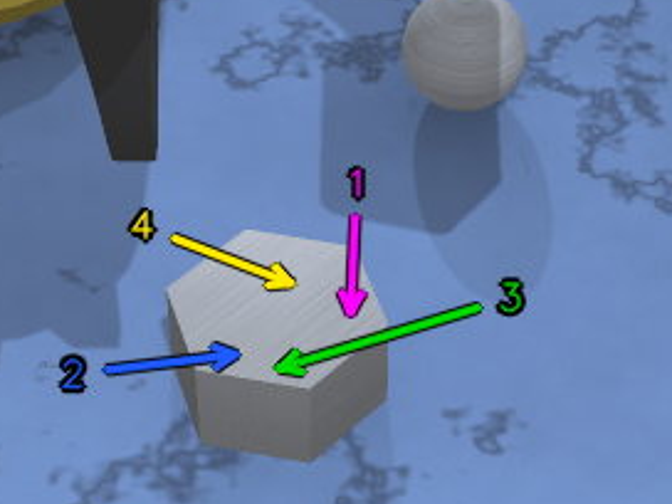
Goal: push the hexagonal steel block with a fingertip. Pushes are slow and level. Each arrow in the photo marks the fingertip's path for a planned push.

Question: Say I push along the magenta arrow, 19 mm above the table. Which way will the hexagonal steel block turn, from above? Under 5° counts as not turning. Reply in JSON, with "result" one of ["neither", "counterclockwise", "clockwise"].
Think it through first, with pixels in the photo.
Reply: The push goes from (355, 217) to (350, 312).
In the photo, it goes mostly down.
The center of mass is at (277, 344). Projected to the push's height, it's at (277, 336).
The push's line passes right of the center of mass.
Pushing down, right of the center of mass, turns it clockwise.
Answer: {"result": "clockwise"}
